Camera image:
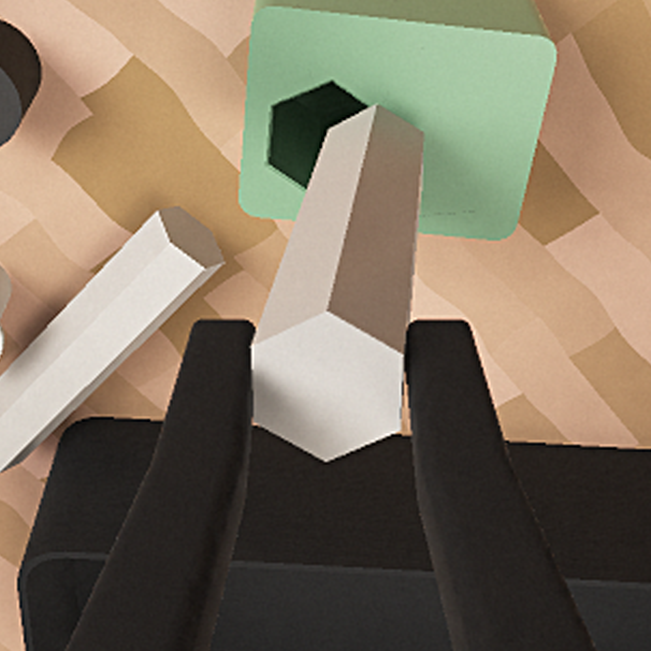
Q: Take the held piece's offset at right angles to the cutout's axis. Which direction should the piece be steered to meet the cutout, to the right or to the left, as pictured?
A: It should be steered to the left.
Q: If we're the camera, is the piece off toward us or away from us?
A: away from us
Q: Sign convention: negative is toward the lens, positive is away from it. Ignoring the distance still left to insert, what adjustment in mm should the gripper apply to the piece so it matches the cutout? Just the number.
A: -2
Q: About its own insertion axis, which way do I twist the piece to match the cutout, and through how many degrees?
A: Clockwise, through 6 degrees.
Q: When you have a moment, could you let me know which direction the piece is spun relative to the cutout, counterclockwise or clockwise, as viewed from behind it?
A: Counterclockwise
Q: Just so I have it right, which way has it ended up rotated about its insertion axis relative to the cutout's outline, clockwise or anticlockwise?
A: Anticlockwise
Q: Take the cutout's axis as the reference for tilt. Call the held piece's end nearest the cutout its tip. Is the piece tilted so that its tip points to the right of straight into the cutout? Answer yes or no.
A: yes
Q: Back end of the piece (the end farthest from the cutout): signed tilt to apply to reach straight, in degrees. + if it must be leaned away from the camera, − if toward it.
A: 8°
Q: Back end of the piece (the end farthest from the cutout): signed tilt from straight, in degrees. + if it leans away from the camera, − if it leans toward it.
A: -8°
